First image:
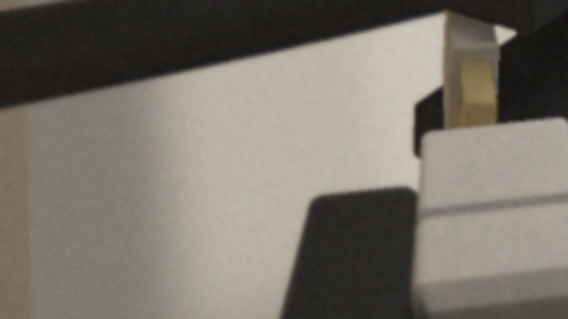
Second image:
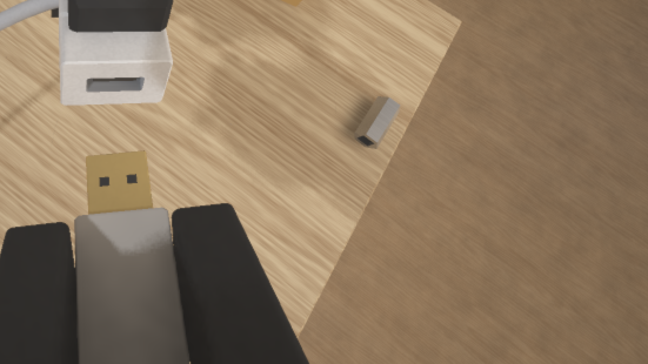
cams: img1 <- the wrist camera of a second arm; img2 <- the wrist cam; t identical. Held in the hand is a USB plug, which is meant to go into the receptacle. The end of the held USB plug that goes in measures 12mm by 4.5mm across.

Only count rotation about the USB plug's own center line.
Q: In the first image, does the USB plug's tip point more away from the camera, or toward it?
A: Toward
